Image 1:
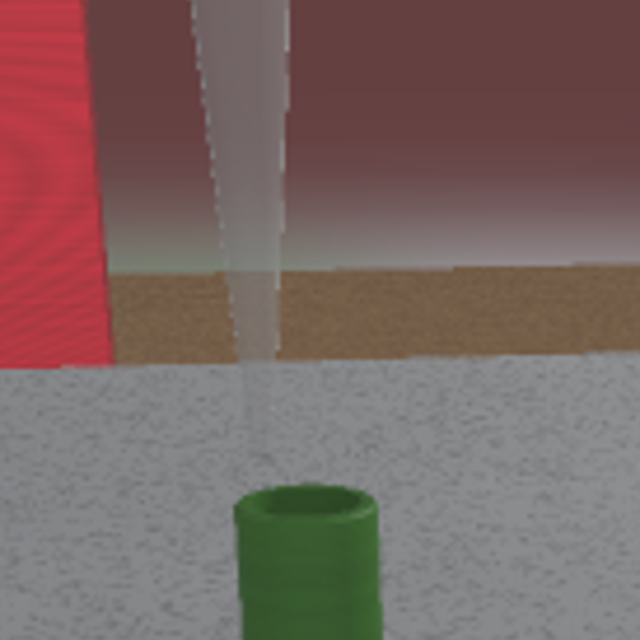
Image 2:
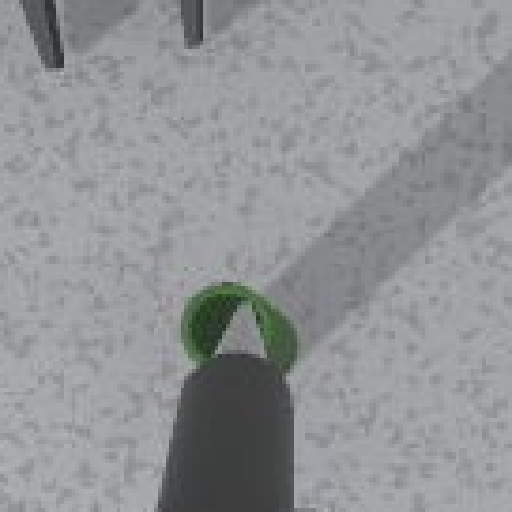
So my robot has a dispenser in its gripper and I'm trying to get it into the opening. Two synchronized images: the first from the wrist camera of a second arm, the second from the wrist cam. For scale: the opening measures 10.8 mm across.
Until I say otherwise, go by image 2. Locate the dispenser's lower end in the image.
(245, 309)
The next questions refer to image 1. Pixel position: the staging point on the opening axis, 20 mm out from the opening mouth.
(296, 289)
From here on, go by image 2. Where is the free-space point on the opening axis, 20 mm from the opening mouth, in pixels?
(209, 320)
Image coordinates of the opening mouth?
(225, 328)
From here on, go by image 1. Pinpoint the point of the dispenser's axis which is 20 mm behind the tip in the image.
(251, 237)
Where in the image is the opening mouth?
(306, 501)
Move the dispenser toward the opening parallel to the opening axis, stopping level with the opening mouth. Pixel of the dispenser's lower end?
(264, 507)
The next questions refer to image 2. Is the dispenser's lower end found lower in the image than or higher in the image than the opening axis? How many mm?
3 mm higher
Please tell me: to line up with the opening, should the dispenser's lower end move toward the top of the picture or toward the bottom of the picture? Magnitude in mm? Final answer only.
3 mm down
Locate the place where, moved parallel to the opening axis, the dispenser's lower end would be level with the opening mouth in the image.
(248, 311)
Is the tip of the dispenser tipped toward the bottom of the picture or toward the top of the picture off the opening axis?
Up
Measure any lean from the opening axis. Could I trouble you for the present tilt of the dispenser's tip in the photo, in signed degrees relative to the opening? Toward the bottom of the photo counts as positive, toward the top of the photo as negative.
-18°
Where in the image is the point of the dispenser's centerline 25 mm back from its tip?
(240, 353)
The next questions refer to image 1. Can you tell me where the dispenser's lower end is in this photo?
(261, 454)
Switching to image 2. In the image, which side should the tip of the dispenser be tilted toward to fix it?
Right
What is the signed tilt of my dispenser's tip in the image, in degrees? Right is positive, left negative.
-4°
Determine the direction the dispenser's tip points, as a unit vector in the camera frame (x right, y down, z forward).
[-0.03, -0.18, 0.98]
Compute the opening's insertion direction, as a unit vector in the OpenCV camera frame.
[0.05, 0.12, 0.99]
